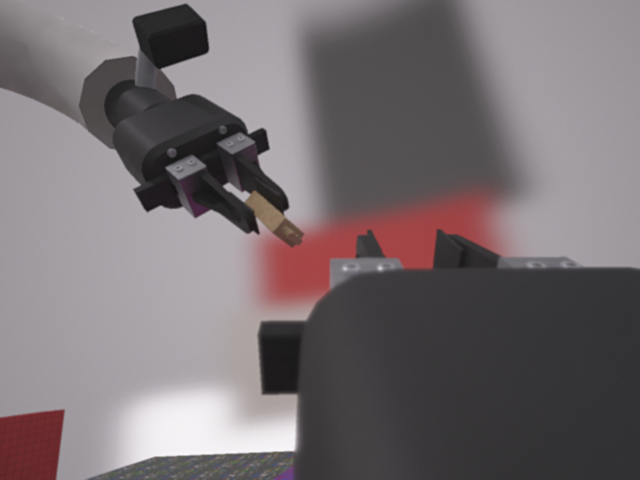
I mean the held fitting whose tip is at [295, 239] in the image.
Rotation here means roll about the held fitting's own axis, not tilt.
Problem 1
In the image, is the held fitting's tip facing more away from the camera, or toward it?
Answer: toward

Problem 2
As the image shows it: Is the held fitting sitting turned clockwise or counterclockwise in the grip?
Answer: counterclockwise

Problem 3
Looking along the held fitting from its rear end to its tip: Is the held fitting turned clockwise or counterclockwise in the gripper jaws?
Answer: clockwise

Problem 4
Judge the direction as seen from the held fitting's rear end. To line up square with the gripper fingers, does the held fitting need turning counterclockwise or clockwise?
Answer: counterclockwise

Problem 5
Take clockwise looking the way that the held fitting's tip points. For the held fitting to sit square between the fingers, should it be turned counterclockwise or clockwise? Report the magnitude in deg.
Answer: counterclockwise, 28°
